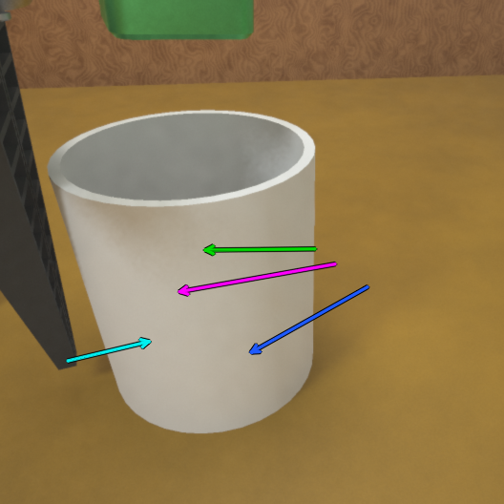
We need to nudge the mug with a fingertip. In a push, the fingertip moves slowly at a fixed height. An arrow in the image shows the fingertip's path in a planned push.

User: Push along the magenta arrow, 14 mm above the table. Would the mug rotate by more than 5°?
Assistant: Yes
